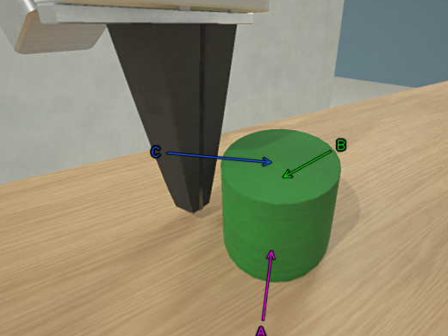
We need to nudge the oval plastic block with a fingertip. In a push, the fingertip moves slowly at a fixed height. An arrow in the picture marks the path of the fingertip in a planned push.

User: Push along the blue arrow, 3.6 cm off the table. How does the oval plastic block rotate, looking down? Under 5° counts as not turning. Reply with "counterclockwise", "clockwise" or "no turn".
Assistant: clockwise
